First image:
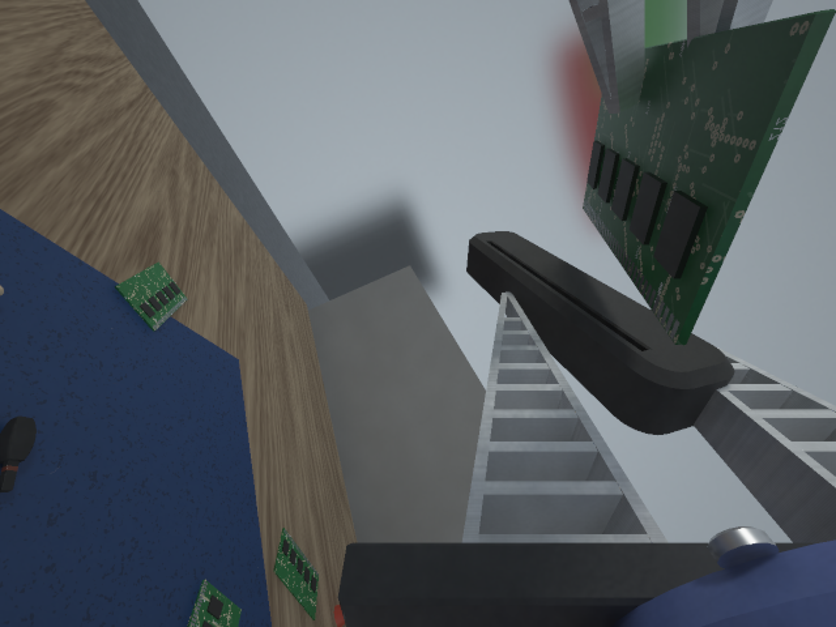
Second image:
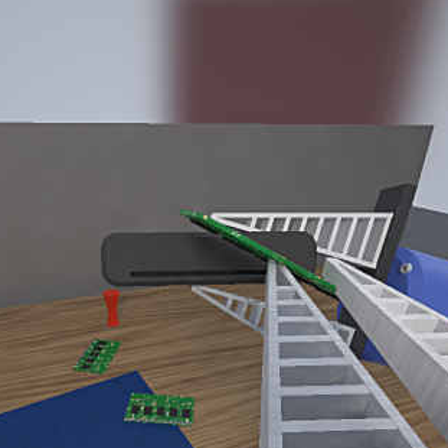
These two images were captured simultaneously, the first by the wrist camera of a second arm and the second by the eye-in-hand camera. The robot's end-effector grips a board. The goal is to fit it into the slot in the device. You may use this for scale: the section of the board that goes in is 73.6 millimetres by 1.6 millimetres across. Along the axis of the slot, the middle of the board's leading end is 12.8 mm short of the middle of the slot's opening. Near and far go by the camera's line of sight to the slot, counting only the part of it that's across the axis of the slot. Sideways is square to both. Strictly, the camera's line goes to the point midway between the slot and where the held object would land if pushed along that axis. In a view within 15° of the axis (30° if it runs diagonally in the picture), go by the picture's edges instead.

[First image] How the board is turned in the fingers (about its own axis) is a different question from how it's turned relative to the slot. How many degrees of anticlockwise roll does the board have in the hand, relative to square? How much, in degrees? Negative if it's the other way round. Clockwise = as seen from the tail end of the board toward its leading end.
-28

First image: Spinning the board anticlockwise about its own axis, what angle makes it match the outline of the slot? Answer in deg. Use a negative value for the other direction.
+28

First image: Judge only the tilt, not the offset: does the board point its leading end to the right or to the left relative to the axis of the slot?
right

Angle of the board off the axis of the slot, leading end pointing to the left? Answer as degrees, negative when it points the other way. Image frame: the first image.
-5

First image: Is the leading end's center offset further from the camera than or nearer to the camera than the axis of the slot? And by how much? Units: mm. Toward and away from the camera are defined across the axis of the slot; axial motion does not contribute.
nearer, 4.7 mm

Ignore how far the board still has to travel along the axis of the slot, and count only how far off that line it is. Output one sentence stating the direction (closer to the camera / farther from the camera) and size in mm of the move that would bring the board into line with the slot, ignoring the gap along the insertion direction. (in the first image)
Move it 4.7 mm farther from the camera.

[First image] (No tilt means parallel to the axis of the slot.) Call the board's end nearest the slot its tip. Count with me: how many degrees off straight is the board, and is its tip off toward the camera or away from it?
6 degrees, away from the camera.

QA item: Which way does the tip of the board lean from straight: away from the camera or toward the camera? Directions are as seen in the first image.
The tip leans 6° away from the camera.

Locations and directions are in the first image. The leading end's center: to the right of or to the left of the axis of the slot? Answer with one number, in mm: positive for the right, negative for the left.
+16.4
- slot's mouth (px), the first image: (543, 278)
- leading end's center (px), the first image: (616, 253)
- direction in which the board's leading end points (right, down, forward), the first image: [0.11, 0.82, 0.56]
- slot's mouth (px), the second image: (215, 273)
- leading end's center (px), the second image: (258, 254)
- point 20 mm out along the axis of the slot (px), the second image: (226, 276)
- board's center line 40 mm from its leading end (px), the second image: (304, 272)
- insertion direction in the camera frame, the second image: [-0.09, -0.10, 0.99]
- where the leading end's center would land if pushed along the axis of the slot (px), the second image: (248, 253)
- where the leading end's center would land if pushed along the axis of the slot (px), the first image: (601, 297)

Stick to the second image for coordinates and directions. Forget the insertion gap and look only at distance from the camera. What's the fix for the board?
Move it toward the camera.

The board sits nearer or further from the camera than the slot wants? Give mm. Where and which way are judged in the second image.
Further, 13.3 mm.
